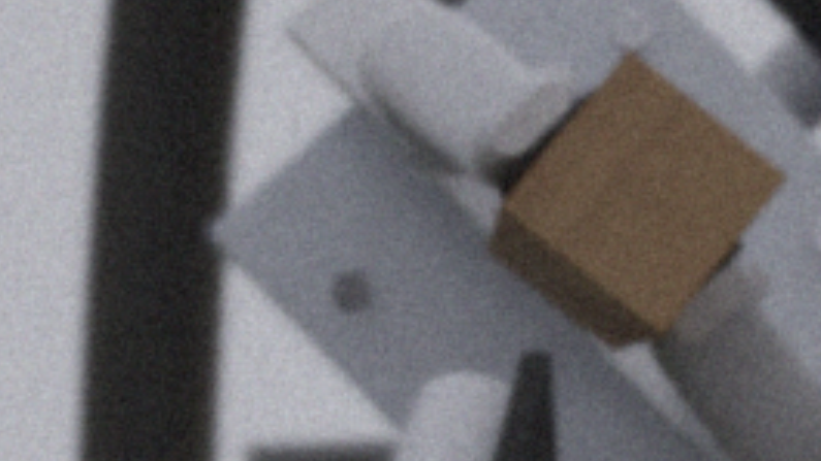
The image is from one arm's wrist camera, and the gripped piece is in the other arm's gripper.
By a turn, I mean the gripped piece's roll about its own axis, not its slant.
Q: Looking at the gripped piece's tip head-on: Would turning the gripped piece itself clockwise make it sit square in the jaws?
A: Yes

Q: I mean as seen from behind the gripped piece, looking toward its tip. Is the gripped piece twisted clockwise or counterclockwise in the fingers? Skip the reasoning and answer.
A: Clockwise
